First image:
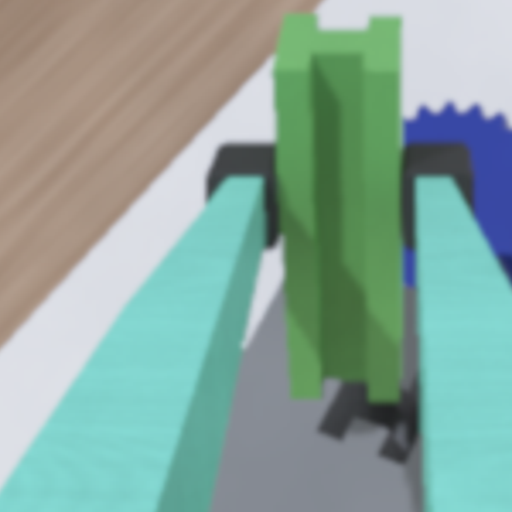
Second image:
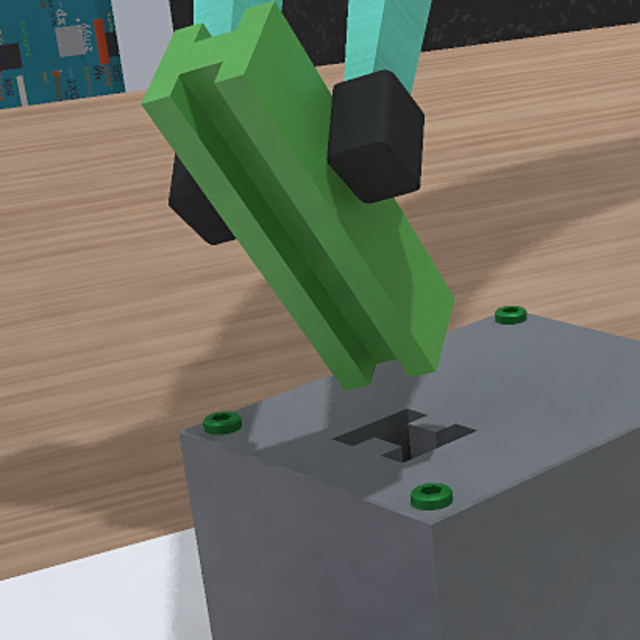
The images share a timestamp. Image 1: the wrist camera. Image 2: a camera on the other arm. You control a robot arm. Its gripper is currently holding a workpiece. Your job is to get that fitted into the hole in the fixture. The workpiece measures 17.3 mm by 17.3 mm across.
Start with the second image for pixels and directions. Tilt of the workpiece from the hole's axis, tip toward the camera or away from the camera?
away

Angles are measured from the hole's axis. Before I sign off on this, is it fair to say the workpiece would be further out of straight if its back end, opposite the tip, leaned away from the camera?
No

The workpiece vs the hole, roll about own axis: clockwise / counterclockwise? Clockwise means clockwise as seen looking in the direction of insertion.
counterclockwise

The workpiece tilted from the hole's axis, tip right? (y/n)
yes

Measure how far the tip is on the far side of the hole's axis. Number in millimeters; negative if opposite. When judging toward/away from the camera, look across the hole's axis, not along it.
-0.9

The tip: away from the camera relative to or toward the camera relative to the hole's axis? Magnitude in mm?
toward, 0.9 mm
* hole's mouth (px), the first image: [381, 404]
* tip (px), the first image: [348, 365]
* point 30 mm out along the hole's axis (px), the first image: [328, 335]
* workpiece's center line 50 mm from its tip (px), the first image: [341, 101]
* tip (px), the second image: [400, 344]
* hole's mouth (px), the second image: [404, 434]
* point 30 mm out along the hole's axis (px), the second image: [388, 265]
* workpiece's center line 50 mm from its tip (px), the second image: [243, 106]
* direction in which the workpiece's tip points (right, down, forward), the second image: [0.37, 0.59, 0.72]
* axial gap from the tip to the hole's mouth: 16.7 mm
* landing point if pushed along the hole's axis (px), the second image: [408, 436]
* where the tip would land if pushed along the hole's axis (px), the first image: [376, 401]

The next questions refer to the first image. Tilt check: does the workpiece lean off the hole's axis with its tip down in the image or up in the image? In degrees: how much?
down, 26 degrees

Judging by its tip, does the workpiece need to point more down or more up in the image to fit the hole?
up
